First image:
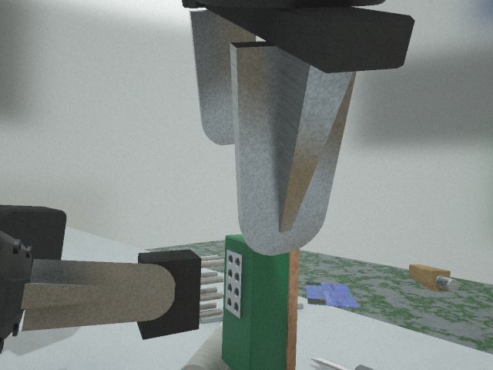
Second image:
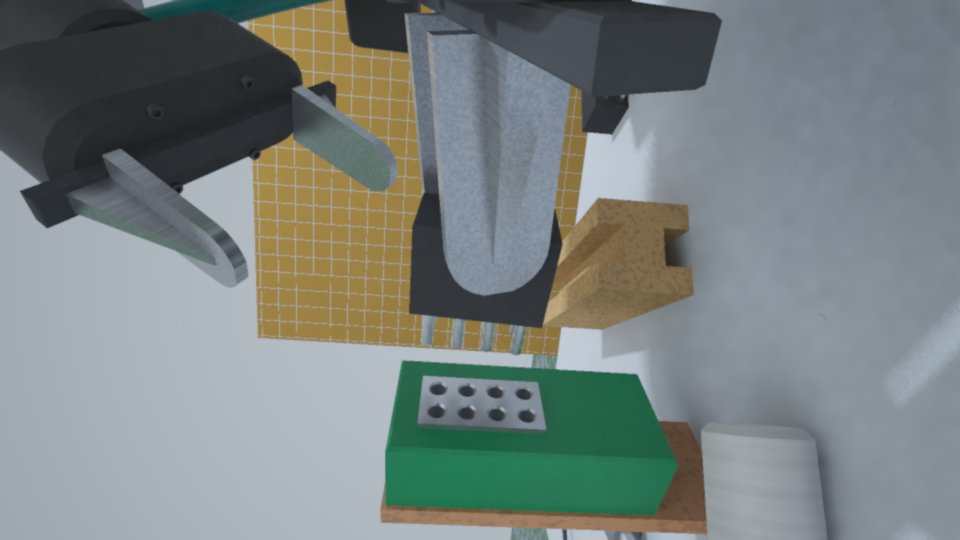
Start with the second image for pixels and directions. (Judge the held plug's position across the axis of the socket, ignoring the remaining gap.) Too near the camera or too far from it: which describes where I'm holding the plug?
Too far from it.
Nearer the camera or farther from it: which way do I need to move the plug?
Nearer the camera.
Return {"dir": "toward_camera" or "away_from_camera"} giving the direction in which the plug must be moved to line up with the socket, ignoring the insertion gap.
{"dir": "toward_camera"}
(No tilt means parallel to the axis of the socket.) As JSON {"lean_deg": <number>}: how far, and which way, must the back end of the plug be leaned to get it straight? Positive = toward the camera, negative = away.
{"lean_deg": -3.5}
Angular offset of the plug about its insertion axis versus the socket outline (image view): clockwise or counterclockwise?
clockwise
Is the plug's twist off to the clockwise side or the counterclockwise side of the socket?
clockwise
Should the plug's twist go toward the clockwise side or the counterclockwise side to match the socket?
counterclockwise
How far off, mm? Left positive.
4.7 mm
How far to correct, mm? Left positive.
-4.7 mm
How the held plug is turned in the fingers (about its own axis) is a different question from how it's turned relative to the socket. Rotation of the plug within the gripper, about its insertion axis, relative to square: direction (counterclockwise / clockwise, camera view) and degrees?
clockwise, 16.7°
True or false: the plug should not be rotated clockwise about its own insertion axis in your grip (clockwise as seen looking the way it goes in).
True
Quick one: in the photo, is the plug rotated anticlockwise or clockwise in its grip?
It's rotated clockwise in its grip.
